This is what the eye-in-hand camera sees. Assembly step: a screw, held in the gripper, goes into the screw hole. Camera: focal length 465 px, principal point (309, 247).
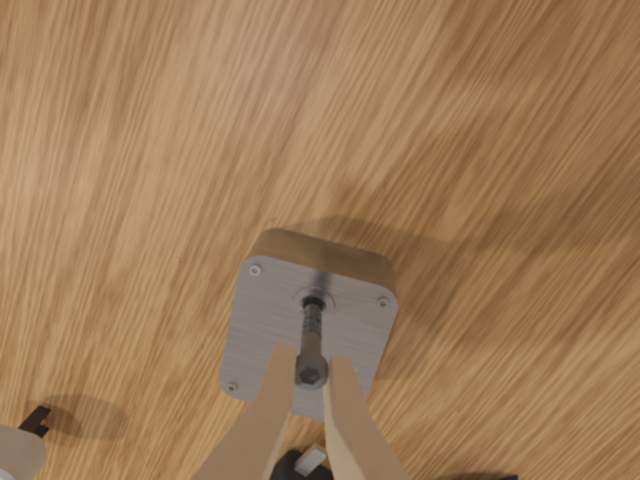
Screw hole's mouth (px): (312, 307)
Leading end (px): (312, 312)
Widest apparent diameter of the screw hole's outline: 22 px
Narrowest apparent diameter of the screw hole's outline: 19 px
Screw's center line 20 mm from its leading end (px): (311, 341)
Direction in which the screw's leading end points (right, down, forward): [0.02, -0.29, 0.96]
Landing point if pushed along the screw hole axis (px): (313, 306)
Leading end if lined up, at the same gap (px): (311, 312)

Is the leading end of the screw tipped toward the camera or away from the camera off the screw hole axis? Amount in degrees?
Away, 7°

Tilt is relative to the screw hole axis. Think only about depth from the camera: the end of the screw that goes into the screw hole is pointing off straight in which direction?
Away from the camera

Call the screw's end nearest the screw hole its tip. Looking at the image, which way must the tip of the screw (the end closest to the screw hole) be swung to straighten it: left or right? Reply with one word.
right

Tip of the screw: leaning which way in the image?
Left
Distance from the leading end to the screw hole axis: 0.4 mm
